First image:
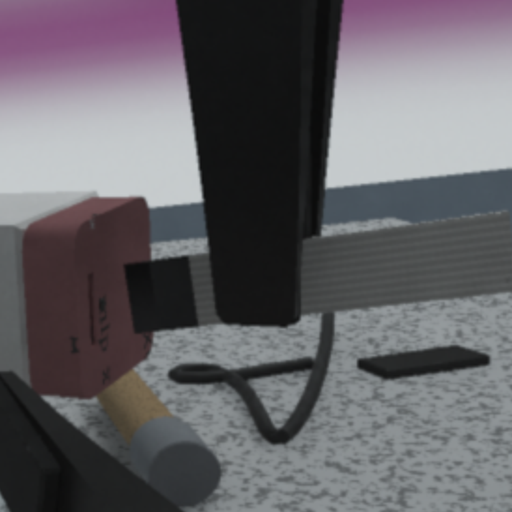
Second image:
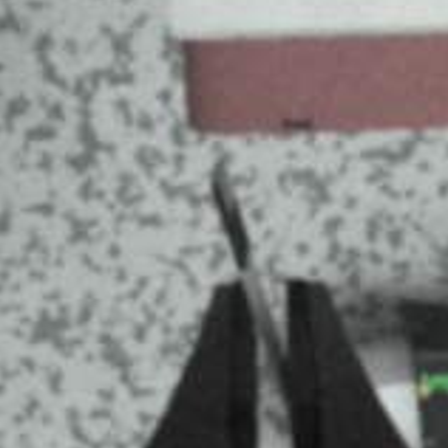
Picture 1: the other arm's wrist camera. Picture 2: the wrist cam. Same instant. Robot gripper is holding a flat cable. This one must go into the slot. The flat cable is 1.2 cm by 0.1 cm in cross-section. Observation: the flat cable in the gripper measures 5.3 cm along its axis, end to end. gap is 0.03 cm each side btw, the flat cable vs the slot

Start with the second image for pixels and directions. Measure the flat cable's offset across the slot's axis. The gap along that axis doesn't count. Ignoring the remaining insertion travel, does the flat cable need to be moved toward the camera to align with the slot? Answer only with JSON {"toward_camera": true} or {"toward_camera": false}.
{"toward_camera": false}
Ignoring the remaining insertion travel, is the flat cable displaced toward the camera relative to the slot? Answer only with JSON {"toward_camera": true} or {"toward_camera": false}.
{"toward_camera": true}
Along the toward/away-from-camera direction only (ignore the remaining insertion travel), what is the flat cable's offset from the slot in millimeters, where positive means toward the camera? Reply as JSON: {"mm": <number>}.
{"mm": 3.2}
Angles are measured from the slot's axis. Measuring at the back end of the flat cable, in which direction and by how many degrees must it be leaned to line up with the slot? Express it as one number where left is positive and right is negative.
+15°
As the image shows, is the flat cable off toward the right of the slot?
No
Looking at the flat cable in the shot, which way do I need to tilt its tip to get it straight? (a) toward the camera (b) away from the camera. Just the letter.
a
